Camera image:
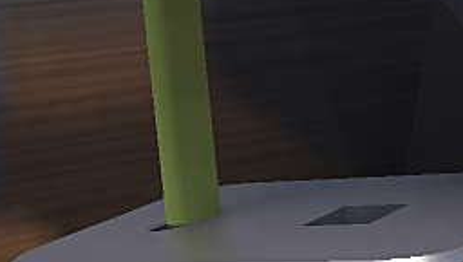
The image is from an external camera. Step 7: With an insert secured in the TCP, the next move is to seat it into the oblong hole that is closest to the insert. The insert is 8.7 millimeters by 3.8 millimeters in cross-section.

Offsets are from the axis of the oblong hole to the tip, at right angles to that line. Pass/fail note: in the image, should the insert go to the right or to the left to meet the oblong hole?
To the left
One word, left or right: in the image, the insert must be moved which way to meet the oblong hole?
left
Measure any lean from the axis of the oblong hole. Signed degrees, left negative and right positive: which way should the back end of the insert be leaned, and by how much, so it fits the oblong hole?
-4°
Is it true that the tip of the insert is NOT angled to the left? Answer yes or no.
no
